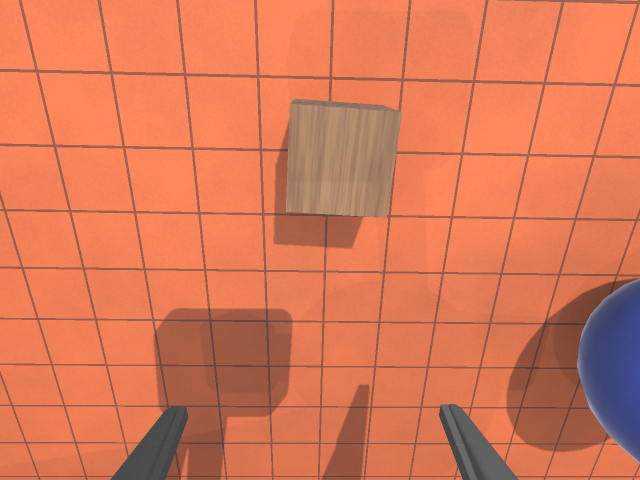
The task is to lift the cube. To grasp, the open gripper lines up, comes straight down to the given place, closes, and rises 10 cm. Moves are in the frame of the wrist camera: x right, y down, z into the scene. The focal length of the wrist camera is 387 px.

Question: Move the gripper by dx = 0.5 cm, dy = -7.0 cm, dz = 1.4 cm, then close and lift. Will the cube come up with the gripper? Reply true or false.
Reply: true
